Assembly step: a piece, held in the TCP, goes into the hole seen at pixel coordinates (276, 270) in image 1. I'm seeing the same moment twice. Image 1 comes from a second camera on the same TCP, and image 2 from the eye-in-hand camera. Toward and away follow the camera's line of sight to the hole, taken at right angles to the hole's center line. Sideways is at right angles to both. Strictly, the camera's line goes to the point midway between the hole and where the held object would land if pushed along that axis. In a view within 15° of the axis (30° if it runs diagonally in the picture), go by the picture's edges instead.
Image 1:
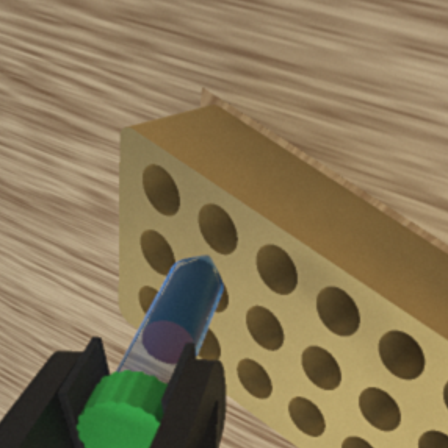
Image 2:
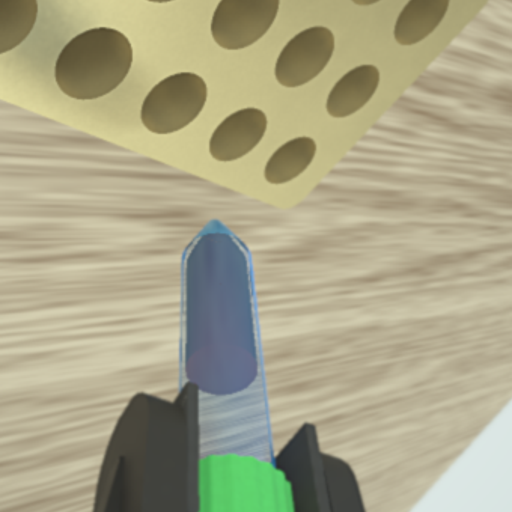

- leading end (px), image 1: (206, 260)
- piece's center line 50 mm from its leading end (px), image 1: (145, 390)
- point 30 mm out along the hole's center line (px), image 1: (192, 315)
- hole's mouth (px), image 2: (174, 104)
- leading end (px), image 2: (214, 225)
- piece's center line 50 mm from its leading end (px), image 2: (225, 465)
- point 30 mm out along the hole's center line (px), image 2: (259, 213)
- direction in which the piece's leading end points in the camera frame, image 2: [0.02, -0.57, 0.82]
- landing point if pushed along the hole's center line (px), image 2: (159, 147)
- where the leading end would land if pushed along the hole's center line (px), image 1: (269, 231)
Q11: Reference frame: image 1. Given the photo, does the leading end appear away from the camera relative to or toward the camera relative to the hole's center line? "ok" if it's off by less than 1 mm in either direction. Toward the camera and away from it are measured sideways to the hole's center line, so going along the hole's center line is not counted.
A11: toward
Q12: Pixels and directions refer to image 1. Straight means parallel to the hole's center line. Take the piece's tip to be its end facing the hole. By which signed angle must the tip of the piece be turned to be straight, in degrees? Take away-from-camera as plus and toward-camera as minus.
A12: -26°
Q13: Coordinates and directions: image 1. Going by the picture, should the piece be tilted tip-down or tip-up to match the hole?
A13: tip-down
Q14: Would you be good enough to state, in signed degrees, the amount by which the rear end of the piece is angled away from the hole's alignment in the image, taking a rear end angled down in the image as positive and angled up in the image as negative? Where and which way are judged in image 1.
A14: +18°
